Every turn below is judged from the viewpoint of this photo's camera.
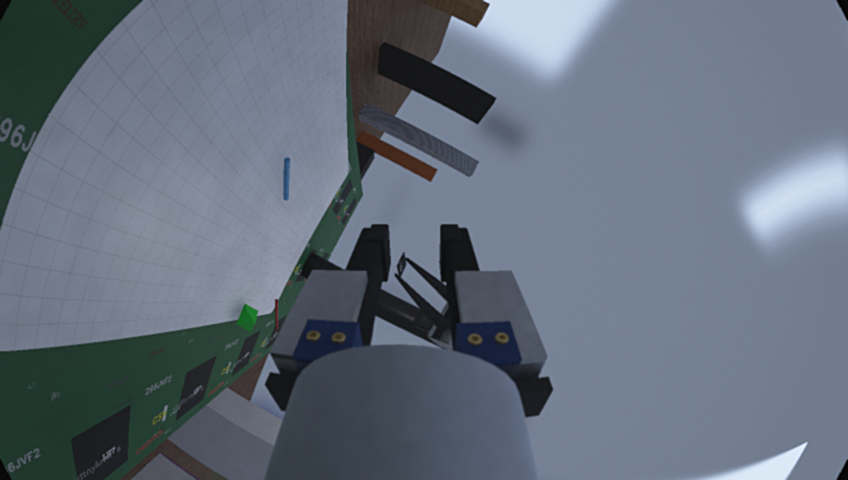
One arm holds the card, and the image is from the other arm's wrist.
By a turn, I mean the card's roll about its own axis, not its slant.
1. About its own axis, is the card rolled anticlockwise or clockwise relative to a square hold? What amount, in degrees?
Anticlockwise, 11°
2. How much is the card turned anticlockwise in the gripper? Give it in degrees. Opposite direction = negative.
+11
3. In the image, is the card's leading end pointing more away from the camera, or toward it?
Toward
